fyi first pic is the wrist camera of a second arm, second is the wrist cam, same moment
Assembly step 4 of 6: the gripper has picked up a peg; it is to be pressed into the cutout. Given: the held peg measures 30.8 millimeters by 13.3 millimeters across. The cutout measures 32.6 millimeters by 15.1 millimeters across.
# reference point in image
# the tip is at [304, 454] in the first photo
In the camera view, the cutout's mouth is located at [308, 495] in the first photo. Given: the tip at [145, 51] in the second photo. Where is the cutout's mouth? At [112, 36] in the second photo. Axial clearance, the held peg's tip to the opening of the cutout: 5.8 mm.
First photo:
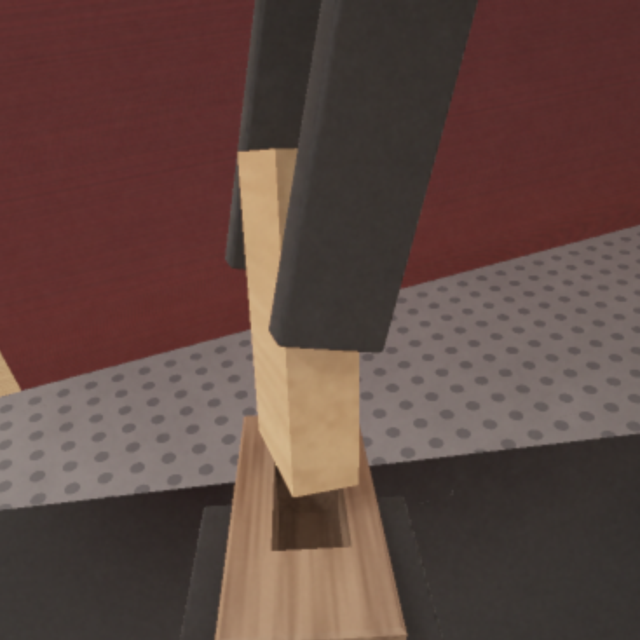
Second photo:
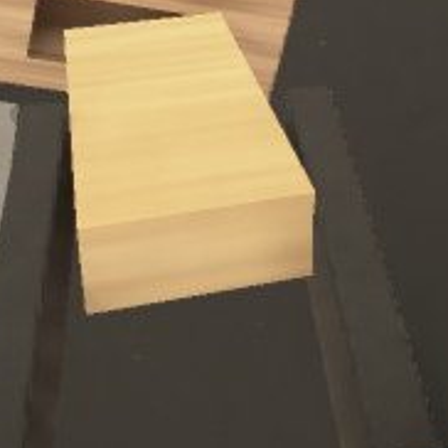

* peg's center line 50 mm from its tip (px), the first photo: [294, 209]
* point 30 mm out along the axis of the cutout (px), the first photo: [303, 365]
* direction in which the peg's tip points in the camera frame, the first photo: [0.02, 0.91, 0.42]
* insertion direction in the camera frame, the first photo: [0.02, 0.87, 0.50]
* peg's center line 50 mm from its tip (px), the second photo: [188, 207]
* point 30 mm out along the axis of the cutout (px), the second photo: [111, 108]
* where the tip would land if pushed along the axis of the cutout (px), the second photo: [144, 39]
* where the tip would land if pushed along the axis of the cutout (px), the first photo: [305, 476]
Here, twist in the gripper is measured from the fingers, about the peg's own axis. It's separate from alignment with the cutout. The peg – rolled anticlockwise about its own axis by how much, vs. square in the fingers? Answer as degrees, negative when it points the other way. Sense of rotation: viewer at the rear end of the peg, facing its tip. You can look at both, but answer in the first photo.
0
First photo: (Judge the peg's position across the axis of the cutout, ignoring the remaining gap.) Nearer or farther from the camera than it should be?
farther
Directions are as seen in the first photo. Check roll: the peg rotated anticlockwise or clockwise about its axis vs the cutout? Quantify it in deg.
anticlockwise, 15°
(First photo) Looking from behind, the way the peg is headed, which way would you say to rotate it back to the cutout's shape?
Clockwise.
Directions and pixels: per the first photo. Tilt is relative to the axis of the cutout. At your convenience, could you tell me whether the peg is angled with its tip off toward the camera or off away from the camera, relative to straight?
Toward
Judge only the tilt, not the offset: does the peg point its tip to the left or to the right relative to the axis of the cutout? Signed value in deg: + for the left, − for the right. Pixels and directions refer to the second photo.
+5
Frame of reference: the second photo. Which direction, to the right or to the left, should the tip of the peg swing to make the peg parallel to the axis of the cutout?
right
